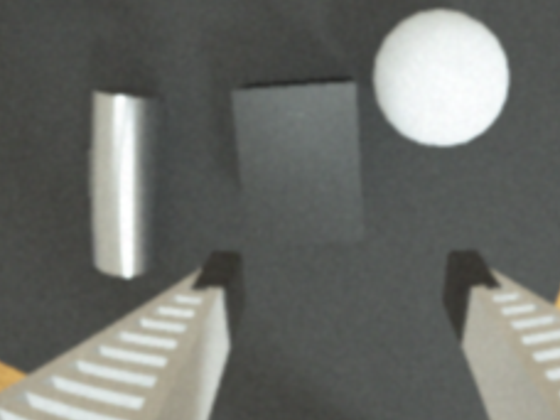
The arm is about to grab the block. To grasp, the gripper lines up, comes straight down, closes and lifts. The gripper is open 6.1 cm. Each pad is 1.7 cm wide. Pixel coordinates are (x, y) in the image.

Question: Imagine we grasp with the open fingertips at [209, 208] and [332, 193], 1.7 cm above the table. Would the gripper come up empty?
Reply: Yes
